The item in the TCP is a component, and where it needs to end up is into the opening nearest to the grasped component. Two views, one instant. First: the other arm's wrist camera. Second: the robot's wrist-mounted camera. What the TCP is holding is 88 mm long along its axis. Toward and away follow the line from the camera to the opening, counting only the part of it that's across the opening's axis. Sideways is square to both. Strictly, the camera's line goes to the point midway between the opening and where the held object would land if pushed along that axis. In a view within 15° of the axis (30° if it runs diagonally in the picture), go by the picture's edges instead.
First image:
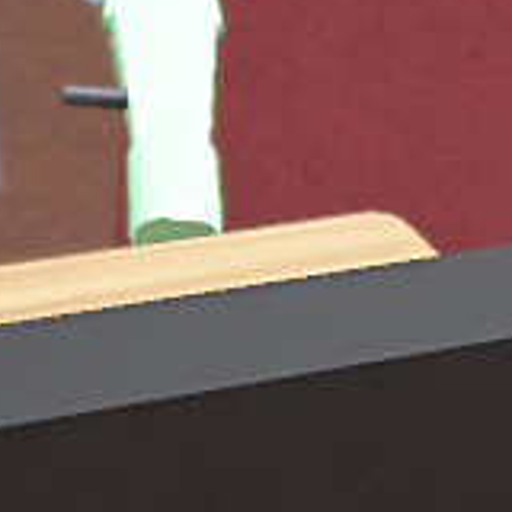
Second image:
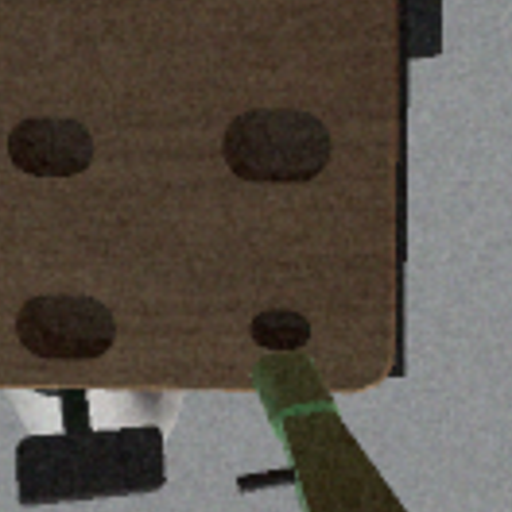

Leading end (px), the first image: (176, 241)
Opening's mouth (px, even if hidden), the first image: (239, 332)
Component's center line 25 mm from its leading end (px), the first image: (169, 124)
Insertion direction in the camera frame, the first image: [0.42, 0.49, -0.76]
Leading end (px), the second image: (281, 369)
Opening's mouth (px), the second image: (280, 330)
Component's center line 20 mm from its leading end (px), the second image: (312, 432)
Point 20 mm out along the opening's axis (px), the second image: (269, 365)
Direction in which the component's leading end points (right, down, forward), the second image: [-0.28, -0.44, 0.86]
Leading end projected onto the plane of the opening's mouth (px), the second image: (294, 324)
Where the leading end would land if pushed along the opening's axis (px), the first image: (260, 337)
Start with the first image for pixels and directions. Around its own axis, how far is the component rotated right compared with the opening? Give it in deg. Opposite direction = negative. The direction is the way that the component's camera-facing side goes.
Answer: 0.0
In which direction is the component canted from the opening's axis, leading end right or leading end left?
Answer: Left
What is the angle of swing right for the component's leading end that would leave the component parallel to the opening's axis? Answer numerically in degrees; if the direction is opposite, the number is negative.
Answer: 22.9
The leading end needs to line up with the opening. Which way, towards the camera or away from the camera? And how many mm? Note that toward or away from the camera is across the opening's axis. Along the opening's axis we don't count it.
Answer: 2.8 mm towards
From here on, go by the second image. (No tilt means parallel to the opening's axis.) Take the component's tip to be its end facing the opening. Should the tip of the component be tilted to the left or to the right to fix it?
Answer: The tip should be tilted to the right.
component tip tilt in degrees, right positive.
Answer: -22.5
